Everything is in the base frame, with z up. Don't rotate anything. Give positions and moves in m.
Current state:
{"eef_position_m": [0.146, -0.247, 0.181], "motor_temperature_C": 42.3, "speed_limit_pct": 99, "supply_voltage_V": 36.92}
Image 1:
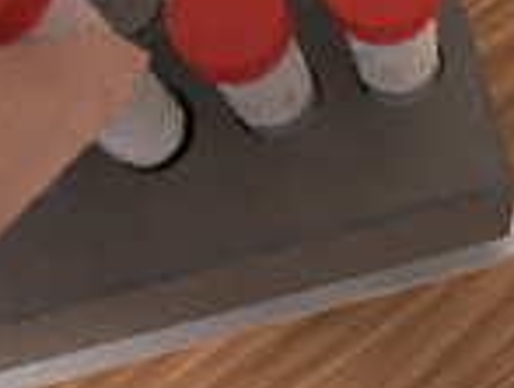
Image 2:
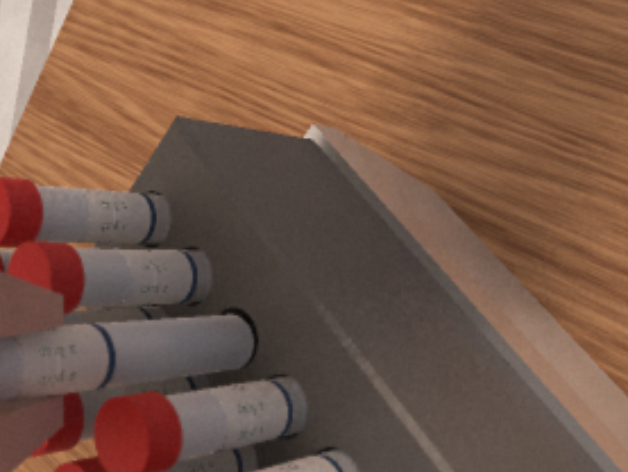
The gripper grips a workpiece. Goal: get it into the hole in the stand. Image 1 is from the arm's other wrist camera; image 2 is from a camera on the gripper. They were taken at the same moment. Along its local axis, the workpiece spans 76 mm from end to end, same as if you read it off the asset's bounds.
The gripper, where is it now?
[0.146, -0.247, 0.181]
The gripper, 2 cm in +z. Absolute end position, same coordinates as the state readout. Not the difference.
[0.146, -0.247, 0.201]
